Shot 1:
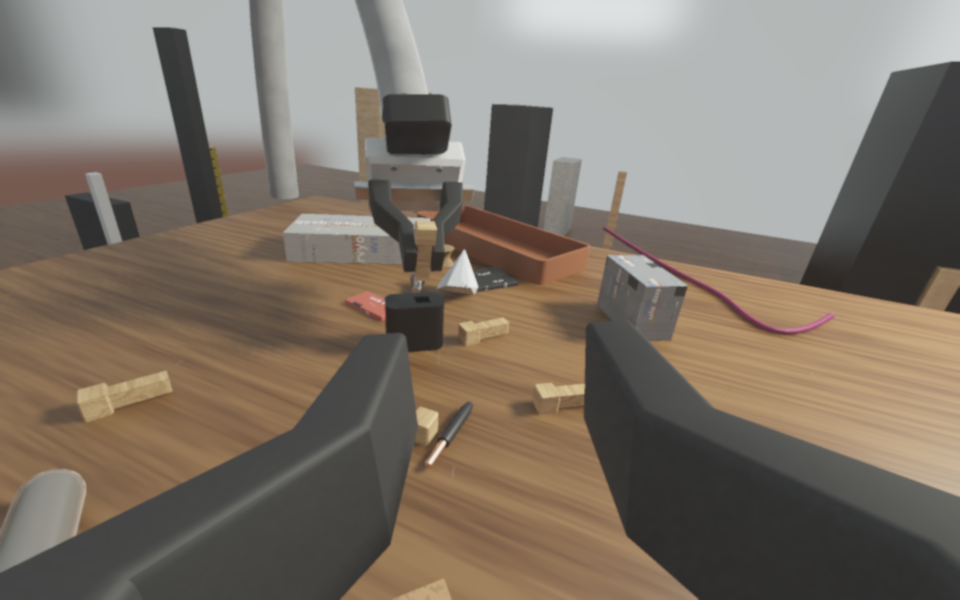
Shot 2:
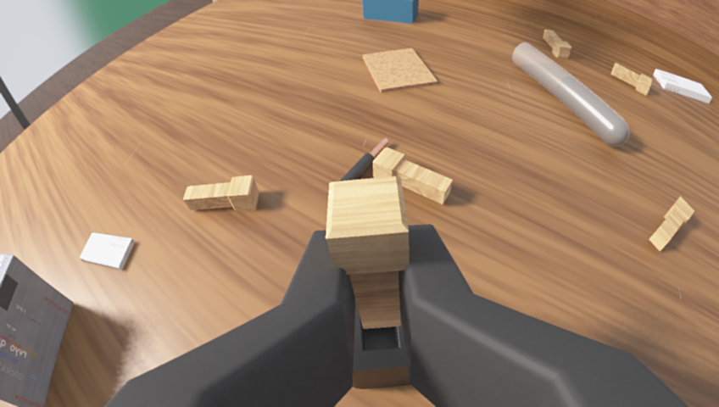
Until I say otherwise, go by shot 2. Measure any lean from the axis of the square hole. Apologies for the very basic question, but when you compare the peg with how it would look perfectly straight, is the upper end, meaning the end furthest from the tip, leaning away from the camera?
Yes
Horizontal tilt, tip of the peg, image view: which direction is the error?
Right
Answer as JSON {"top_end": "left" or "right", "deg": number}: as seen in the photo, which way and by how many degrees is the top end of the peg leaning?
{"top_end": "left", "deg": 3}
